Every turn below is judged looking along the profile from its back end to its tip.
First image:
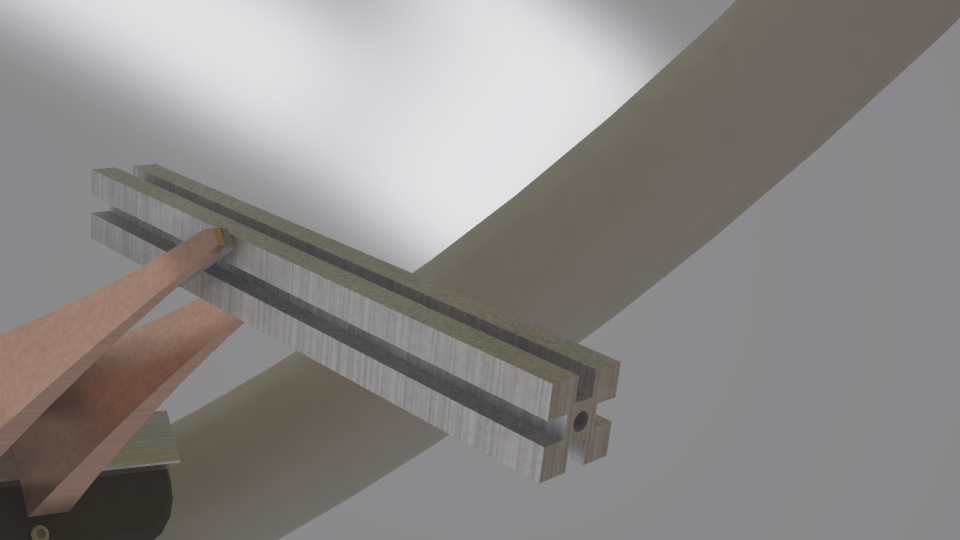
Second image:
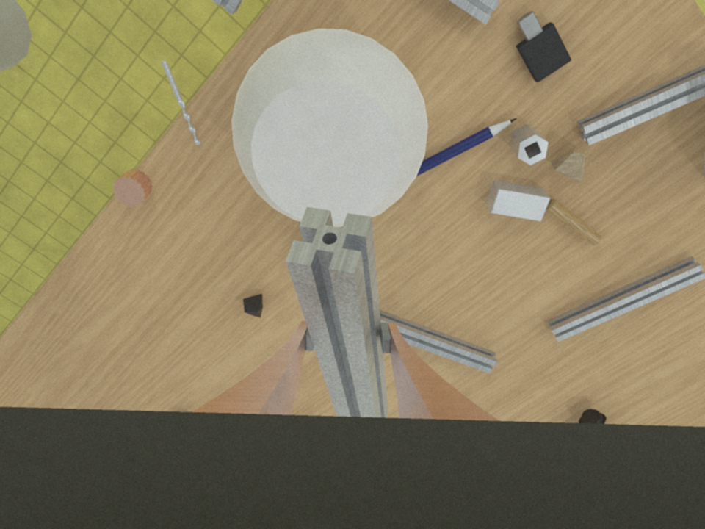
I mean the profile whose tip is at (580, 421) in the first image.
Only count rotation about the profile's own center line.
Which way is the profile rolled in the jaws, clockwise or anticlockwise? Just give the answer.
Clockwise
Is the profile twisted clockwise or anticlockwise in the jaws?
Clockwise
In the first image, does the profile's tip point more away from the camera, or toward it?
Toward
